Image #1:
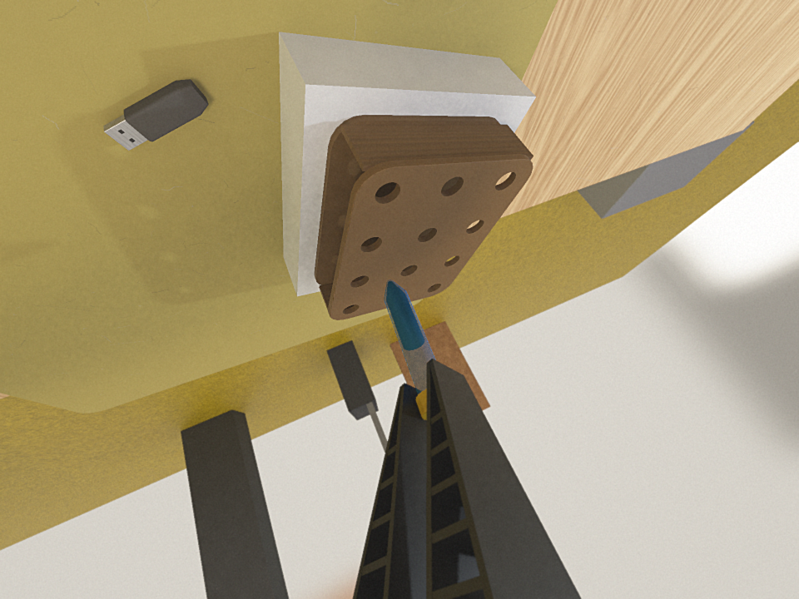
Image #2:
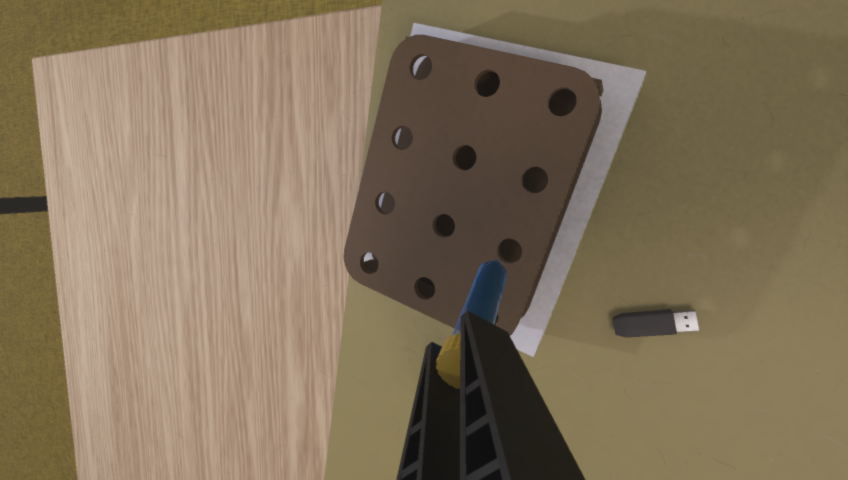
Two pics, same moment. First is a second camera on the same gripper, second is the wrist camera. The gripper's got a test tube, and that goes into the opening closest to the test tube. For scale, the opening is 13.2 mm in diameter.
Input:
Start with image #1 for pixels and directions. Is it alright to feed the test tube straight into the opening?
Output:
No. Tilt the test tube's rear end 3° right and 16° away from the camera, pivoting on its tip. Move the test tube 1.0 mm away from the camera. Then push it straight in.
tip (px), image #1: (389, 281)
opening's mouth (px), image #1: (371, 244)
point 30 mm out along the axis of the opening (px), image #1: (392, 287)
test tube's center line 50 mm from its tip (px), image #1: (420, 360)
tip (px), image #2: (496, 262)
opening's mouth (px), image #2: (509, 251)
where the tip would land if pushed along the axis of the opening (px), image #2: (509, 253)
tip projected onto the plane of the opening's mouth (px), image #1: (371, 243)
